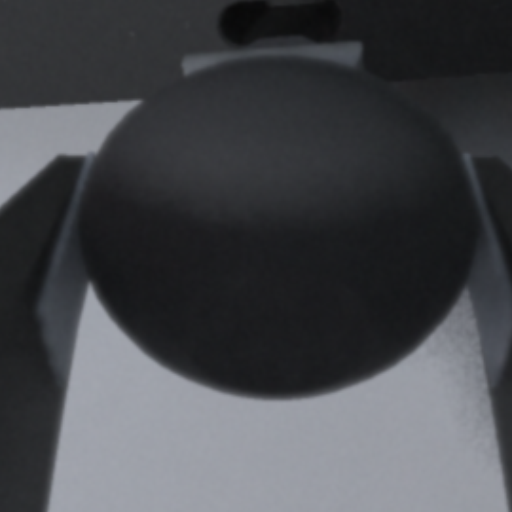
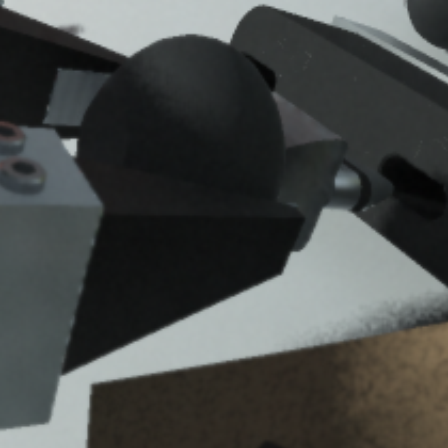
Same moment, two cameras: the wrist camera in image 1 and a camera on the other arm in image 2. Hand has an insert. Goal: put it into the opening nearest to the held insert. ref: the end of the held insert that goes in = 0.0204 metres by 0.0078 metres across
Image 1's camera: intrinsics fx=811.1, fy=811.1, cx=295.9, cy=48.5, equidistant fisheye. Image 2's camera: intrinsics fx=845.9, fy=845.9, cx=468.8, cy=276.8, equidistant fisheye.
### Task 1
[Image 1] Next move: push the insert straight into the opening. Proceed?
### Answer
Yes. It's lined up and straight, so push it straight in.

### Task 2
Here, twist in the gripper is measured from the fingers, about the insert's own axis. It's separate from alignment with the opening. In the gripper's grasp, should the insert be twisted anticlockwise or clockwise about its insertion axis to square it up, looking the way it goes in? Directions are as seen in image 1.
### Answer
Clockwise

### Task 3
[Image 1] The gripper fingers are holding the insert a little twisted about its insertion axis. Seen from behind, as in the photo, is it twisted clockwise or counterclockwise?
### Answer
Counterclockwise
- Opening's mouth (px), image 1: x=281, y=22
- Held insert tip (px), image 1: x=280, y=47
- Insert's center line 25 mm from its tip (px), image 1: x=279, y=126
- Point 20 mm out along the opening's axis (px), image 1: x=280, y=75
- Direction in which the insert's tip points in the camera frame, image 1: [-0.01, -0.42, 0.91]
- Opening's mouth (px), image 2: x=410, y=187
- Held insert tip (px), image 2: x=378, y=183
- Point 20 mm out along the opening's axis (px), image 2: x=343, y=177
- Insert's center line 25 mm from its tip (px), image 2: x=285, y=169
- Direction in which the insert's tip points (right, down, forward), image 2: [0.61, 0.02, 0.79]
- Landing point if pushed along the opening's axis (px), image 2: x=410, y=187
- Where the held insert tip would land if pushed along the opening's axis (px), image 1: x=281, y=23
